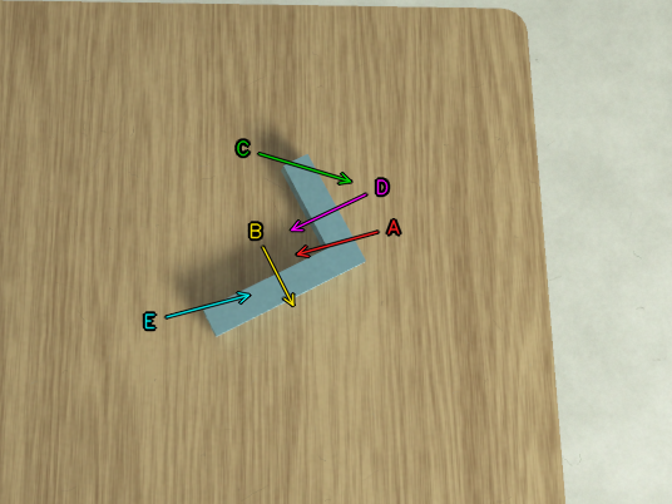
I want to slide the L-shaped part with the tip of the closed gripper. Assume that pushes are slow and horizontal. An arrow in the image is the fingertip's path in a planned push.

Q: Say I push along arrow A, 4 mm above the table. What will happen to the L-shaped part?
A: It slides along with almost no turn.
